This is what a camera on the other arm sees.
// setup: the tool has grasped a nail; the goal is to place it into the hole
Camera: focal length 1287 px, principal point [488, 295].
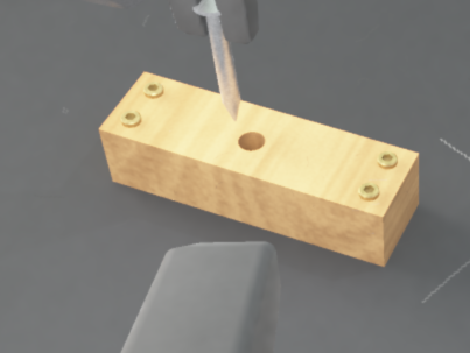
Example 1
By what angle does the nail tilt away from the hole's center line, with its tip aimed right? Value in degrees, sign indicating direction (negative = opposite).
1.3
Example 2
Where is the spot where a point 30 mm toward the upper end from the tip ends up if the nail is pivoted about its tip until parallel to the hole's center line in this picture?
[219, 18]
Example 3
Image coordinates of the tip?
[235, 120]
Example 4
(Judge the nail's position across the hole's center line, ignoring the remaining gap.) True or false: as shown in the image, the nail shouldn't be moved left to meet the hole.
True
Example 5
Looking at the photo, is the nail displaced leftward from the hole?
Yes
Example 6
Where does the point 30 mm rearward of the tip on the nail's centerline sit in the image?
[215, 15]
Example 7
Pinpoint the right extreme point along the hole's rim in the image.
[265, 139]
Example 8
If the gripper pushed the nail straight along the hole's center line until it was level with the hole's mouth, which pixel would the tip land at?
[236, 126]
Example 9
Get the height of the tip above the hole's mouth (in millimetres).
1.7 mm
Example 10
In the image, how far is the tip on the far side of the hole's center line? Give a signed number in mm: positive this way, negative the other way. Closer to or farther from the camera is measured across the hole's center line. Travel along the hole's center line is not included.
5.5
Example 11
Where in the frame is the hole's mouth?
[251, 141]
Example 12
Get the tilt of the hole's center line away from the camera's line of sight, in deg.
45.1 degrees
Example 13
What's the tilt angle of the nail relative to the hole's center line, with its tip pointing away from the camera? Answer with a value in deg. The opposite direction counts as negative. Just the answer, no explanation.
-2.5
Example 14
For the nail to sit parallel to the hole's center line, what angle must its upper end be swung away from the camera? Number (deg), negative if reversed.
-2.5
